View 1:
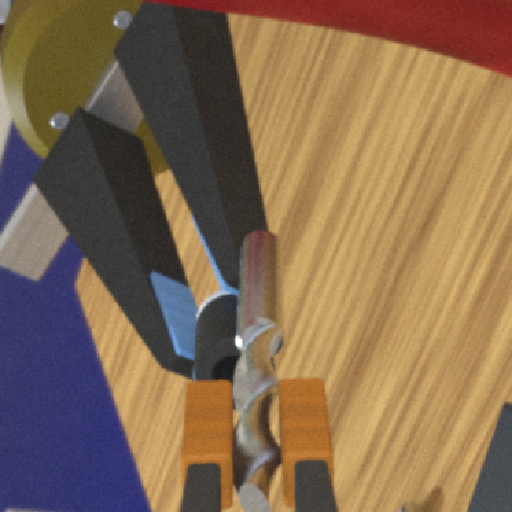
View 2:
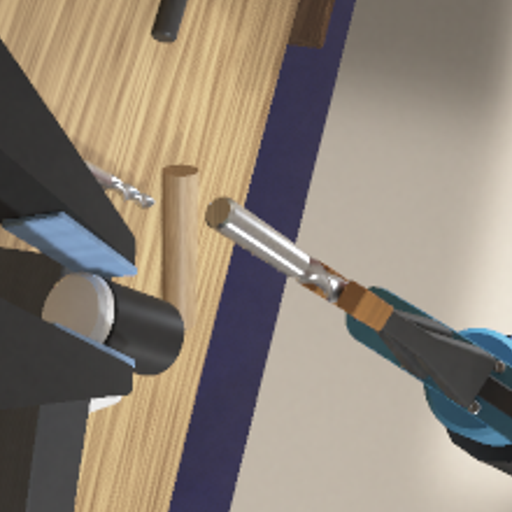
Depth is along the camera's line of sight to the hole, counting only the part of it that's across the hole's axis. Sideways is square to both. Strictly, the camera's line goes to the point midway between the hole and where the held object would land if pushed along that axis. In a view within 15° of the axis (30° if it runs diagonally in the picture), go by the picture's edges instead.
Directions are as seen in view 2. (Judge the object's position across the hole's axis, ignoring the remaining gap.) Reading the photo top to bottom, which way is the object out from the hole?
Toward the top
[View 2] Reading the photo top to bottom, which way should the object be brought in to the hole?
Toward the bottom
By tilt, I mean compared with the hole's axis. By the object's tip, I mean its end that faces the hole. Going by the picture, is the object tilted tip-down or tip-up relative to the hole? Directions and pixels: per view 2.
tip-up
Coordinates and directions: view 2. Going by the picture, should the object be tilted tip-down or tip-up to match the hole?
tip-down
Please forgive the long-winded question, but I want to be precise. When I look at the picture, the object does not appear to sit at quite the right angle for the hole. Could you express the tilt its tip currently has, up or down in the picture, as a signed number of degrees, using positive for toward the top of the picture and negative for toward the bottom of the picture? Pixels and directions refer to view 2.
+2°
